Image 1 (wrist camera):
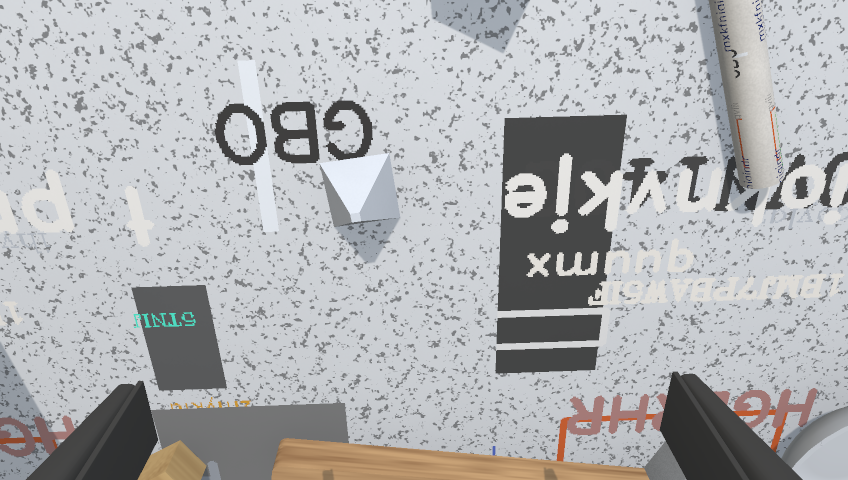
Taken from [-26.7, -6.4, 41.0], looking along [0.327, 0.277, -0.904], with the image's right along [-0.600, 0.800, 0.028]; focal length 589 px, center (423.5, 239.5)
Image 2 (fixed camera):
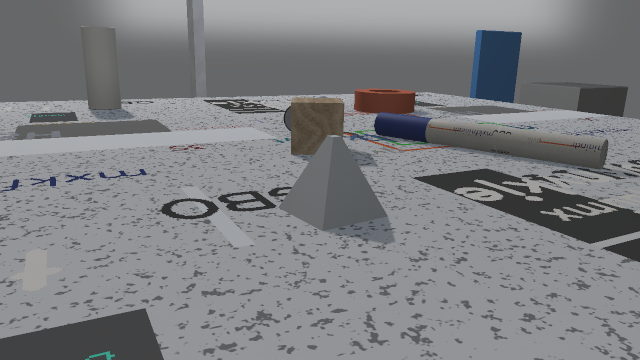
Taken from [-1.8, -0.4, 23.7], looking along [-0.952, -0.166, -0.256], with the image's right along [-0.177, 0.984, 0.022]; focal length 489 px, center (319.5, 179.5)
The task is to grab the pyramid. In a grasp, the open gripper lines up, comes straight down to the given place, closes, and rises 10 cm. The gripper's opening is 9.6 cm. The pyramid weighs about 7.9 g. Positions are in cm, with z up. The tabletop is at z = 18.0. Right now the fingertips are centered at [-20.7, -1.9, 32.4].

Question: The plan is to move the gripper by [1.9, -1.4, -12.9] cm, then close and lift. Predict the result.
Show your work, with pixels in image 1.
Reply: Open fingertips: [226, 195] and [474, 193]
Their height above the table: 1.5 cm
Way in: clear.
The fingers overlap it by 1.3 cm from their tips.
Width at the pads: 1.6 cm
Once gripped, the pads press on it about 25° from head-on.
Weight: about 7.9 g
Center of mass: [359, 198], 0.3 cm horizontally from the middle of where it's gripped
The pads can hold that.
Answer: It's held firmly, and lifts cleanly.
